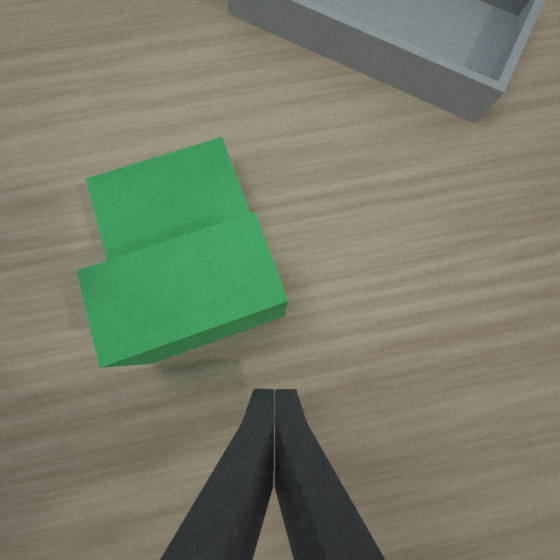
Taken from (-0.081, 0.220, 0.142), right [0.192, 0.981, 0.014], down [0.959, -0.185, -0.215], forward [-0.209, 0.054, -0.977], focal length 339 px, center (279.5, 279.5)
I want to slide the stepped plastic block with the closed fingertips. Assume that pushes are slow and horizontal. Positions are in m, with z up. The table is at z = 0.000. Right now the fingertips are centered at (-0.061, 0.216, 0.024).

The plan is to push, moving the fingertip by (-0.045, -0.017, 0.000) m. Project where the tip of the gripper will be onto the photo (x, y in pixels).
(203, 296)

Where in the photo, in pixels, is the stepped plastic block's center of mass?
(188, 262)

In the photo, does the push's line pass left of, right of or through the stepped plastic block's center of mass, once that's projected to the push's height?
Through it

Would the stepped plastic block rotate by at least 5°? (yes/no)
no

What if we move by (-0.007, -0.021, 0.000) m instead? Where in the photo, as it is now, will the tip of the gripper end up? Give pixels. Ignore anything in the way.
(207, 410)

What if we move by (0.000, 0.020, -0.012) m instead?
(327, 401)
